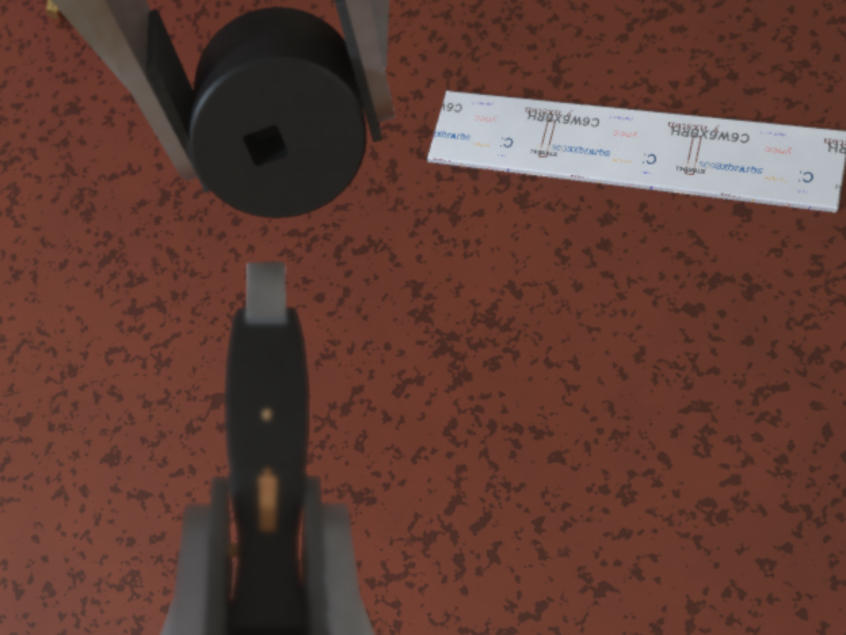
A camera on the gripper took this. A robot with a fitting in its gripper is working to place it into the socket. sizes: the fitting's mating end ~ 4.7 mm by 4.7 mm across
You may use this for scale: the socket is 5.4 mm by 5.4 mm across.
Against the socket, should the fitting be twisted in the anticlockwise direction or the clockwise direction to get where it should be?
anticlockwise

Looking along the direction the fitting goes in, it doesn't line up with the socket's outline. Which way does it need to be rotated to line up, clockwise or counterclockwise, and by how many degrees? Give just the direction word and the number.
counterclockwise 21

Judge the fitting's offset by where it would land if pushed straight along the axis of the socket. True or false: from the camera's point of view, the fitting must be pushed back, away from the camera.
False

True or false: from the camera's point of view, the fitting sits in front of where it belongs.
False
